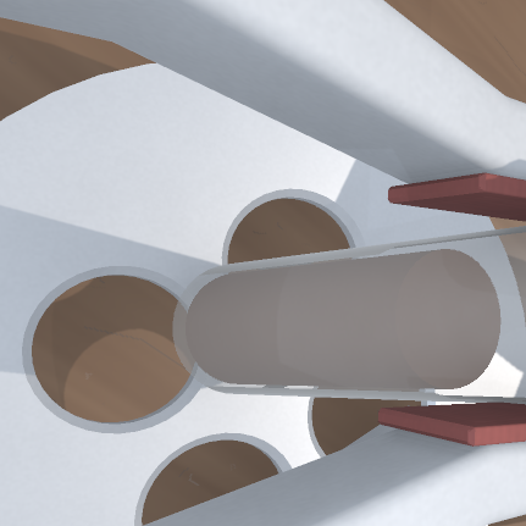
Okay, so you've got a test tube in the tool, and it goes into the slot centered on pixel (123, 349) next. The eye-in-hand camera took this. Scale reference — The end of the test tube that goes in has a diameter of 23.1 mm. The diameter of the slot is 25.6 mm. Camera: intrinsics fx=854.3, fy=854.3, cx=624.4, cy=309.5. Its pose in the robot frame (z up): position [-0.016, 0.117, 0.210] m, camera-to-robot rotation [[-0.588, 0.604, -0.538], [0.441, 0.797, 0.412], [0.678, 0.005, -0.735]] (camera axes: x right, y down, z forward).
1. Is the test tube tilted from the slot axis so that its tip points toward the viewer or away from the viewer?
toward

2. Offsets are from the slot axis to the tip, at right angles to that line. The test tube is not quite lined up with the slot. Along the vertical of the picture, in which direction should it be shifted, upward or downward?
Downward
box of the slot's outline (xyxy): [33, 274, 203, 424]

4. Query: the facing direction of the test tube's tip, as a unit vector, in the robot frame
[0.18, -0.09, -0.98]
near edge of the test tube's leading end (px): (177, 321)

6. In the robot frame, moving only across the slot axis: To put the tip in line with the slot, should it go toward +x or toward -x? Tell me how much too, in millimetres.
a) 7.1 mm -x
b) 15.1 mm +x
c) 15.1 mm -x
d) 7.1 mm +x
b
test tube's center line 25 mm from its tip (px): (319, 325)
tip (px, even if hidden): (235, 328)
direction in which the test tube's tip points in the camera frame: [-0.81, 0.04, 0.59]

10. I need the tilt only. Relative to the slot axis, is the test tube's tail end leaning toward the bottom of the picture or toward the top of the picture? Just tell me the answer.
up

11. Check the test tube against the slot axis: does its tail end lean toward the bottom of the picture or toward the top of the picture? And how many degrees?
up, 3.9 degrees

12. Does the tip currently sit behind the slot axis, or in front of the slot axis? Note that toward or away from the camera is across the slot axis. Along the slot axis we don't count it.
behind
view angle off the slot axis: 12.5 degrees

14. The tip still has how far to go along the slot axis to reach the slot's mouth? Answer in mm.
Hard to tell when looking along the axis: probably 0 to 11 mm. A look from the side would settle it.
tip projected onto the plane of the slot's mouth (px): (224, 328)
